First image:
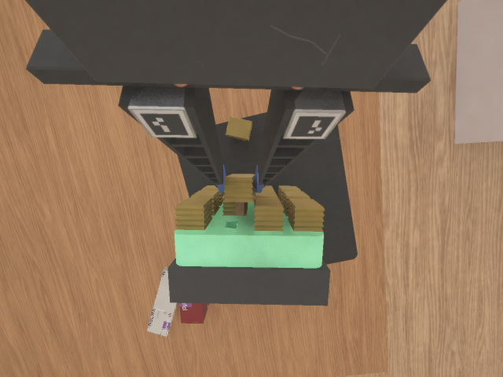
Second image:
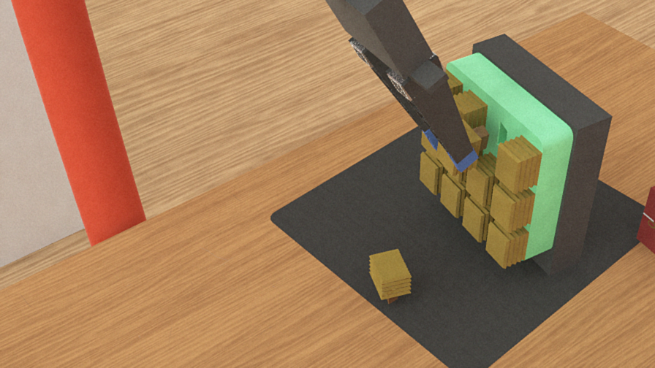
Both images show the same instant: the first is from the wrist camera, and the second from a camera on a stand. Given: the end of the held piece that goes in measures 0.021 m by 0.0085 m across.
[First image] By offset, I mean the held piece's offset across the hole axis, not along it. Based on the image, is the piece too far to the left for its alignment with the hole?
No

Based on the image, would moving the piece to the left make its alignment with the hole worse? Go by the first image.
No

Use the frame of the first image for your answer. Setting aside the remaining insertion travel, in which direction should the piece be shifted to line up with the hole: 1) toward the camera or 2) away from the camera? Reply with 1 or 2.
1

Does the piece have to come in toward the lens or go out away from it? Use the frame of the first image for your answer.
in

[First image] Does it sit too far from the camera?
Yes.
